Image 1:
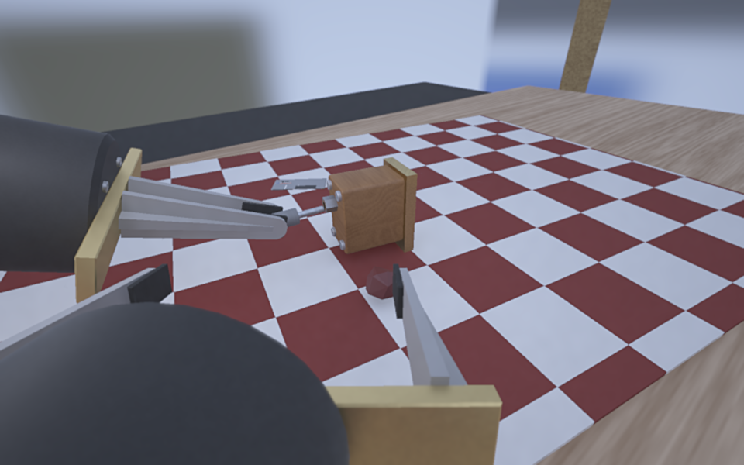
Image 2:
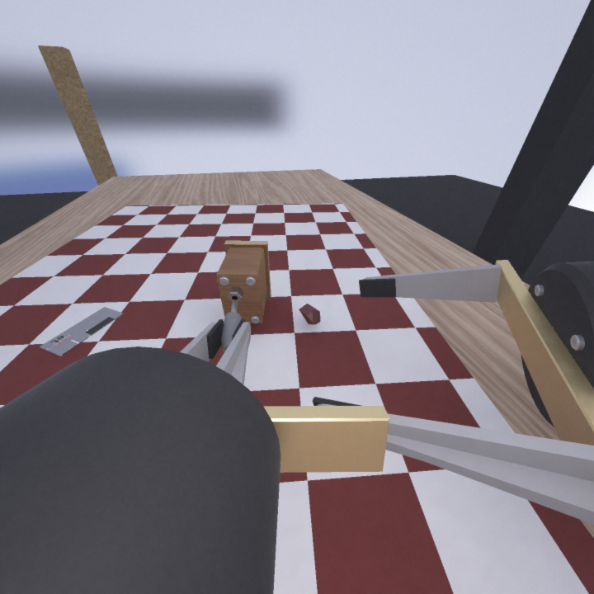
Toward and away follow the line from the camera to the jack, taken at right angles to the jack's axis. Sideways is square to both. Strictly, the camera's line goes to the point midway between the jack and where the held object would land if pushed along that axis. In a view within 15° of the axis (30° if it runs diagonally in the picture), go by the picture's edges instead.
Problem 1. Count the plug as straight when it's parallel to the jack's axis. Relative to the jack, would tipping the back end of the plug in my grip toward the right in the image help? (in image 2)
No

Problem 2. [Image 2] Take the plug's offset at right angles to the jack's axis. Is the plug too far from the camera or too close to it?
Too far from the camera, by 2 mm.
